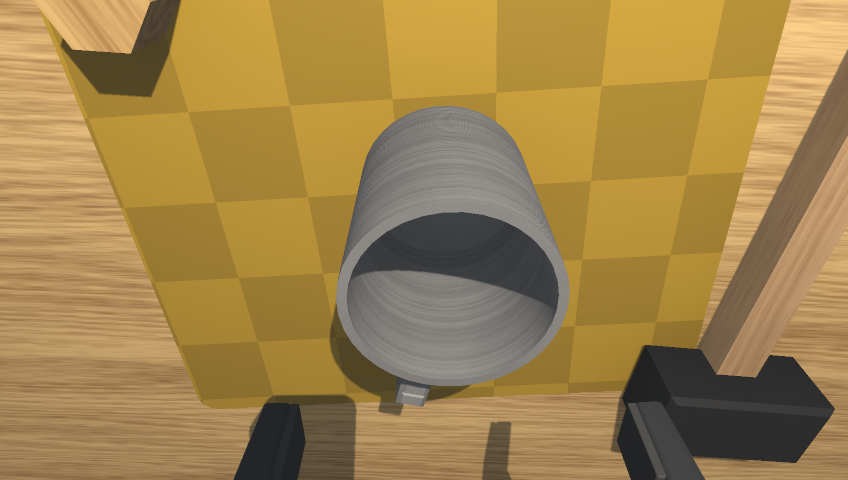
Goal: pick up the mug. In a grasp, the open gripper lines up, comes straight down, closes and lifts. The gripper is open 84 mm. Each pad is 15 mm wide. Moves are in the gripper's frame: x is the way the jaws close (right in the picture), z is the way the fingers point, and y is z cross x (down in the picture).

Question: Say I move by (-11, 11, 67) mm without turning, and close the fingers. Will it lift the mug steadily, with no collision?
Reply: No
